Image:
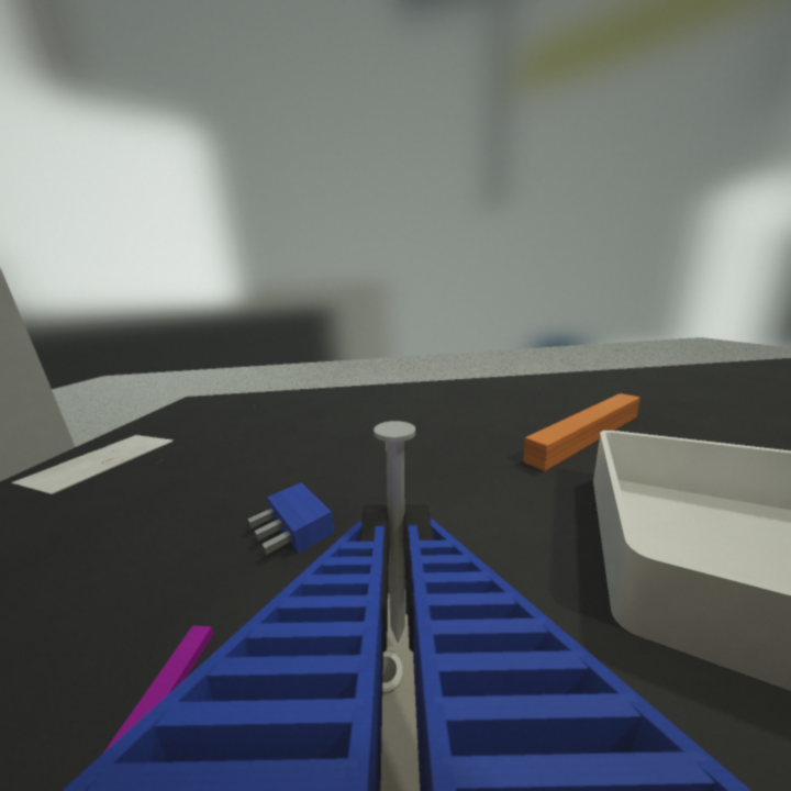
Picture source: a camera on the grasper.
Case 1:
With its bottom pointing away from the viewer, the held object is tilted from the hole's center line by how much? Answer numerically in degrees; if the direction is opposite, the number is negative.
-0.8
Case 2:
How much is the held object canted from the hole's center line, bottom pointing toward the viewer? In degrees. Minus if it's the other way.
0.8
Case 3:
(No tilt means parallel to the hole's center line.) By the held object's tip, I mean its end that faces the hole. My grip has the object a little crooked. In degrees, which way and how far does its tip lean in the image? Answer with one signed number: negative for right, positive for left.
3.1°
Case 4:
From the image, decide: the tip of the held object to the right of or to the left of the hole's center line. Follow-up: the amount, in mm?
Right, 4 mm
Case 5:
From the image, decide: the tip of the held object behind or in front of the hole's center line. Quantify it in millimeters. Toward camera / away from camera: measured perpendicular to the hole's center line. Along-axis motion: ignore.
Behind, 5 mm
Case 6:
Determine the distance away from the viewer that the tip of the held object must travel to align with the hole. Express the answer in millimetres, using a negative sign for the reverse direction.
-5
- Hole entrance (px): x=385, y=669
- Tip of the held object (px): x=397, y=641
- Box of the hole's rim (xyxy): [373, 656, 396, 683]
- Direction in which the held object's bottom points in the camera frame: [0.01, 0.96, 0.28]
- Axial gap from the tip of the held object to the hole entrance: 1 mm
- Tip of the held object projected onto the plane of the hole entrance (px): x=398, y=645
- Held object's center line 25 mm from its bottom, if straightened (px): x=391, y=562
